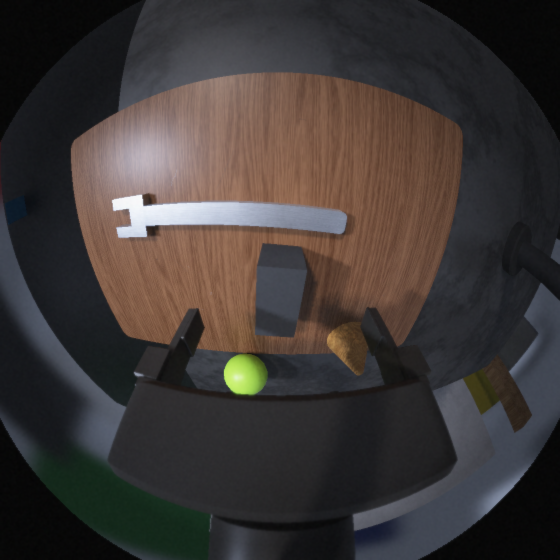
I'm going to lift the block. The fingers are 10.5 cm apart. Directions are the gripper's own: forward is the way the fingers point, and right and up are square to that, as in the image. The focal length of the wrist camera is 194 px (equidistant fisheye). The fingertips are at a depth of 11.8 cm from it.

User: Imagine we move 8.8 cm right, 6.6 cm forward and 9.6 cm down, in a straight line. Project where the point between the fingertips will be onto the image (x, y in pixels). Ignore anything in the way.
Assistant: (353, 338)

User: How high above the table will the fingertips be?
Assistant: -0.1 cm

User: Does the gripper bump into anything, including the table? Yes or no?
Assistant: Yes
